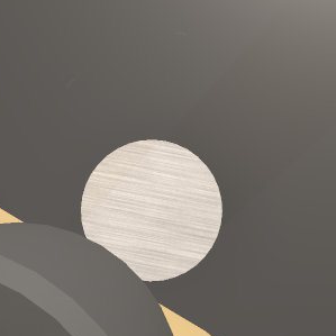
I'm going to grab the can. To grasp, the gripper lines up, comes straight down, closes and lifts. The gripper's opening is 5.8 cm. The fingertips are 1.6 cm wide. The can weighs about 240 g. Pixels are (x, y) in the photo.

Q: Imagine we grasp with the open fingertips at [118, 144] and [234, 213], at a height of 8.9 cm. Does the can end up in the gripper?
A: Yes
